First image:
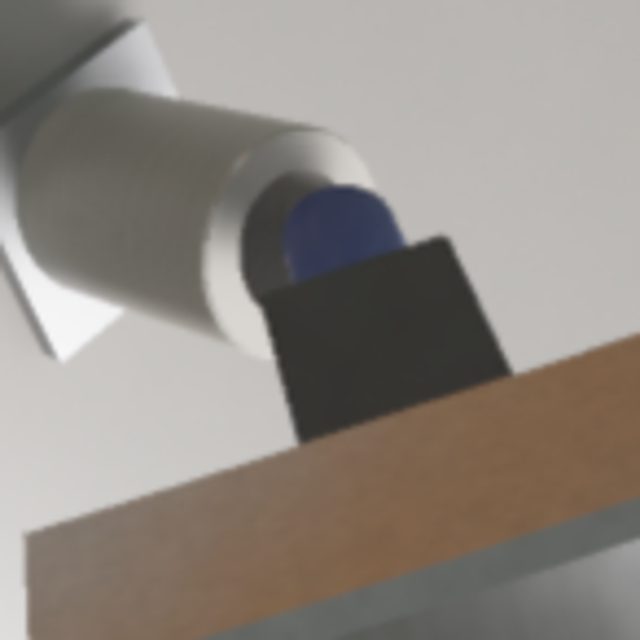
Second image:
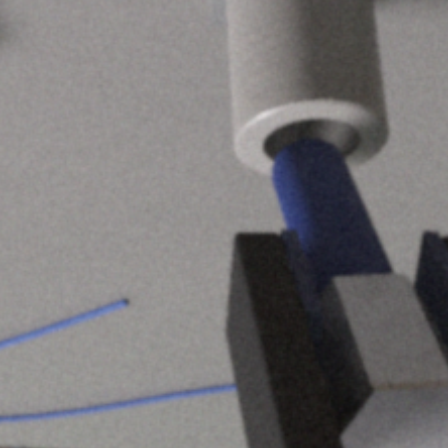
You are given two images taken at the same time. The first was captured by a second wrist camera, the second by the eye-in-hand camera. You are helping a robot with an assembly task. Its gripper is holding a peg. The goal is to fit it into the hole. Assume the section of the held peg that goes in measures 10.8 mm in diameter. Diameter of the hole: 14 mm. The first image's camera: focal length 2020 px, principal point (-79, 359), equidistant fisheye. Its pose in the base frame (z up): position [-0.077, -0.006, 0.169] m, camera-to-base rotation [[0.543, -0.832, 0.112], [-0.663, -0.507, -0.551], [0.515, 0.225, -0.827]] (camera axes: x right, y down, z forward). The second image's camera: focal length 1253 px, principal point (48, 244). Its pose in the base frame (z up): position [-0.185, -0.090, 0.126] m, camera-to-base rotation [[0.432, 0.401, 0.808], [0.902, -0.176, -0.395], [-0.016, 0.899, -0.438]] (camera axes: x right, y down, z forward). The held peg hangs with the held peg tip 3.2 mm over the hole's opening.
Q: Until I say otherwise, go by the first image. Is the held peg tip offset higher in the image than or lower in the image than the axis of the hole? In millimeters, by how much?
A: 1.6 mm higher
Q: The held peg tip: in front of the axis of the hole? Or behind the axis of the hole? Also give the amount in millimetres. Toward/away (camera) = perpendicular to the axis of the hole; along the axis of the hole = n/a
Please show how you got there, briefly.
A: The first image: tip at (340, 237), hole at (296, 244)
The second image: tip at (308, 171), hole at (311, 143)
Let g be the gap along the axis, d the offset away from the first image's camera, and s the offset downward in the first image
s ≈ -1.6 mm
In the first image it looks 3.7 mm out along the axis: 0.68 g + 0.73 d = 3.7
In the second image it looks -0.7 mm across the axis (right is positive): -0.82 d - 0.57 s = -0.7
Solving: g = 3.3 mm, d = 2.0 mm
Final answer: 2.0 mm behind
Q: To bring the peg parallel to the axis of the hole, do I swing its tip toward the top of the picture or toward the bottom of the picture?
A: down
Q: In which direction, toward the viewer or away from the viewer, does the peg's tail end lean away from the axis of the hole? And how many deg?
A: 27 degrees toward
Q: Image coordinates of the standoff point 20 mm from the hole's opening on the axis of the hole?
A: (452, 287)
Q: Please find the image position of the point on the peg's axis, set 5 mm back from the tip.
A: (349, 262)
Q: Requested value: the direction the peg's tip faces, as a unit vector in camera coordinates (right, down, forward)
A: [0.02, -0.49, 0.87]
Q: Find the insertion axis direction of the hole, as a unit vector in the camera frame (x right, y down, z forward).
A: [-0.52, -0.22, 0.83]
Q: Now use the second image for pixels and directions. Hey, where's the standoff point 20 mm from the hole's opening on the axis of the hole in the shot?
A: (322, 269)
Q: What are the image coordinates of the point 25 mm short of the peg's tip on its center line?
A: (340, 258)
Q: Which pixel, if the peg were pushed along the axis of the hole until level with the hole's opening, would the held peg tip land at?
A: (307, 152)
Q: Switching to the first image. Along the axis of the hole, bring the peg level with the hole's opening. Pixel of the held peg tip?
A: (316, 231)
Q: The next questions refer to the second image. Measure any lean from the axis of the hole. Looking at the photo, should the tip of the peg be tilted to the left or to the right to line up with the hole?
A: To the right.
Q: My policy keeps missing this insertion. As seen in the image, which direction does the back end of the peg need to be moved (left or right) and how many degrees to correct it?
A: Left, 7 degrees
